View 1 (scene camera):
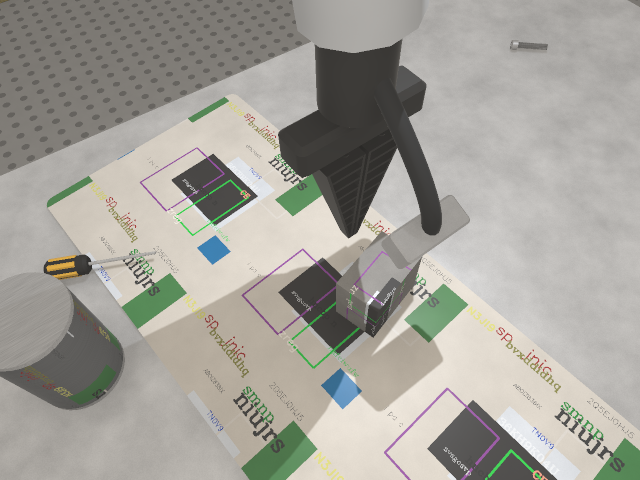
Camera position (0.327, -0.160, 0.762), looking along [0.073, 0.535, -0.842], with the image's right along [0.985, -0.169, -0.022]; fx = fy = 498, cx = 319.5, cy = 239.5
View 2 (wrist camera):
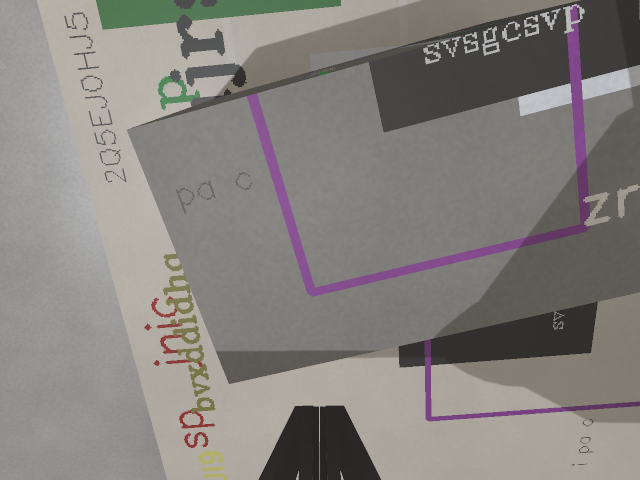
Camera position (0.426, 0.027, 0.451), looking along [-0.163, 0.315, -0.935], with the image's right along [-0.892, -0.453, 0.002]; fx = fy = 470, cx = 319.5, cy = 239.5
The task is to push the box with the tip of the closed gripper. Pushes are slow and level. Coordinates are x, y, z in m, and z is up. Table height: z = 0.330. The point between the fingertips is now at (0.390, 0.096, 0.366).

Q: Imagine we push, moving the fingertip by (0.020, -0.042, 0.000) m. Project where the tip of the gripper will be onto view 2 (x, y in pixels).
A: (328, 234)

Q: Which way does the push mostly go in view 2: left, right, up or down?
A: up

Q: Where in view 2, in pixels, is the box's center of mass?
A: (379, 172)

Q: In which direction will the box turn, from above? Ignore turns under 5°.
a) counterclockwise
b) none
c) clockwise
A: c

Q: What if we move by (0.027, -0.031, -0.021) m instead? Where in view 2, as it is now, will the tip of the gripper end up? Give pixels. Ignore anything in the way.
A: (278, 230)
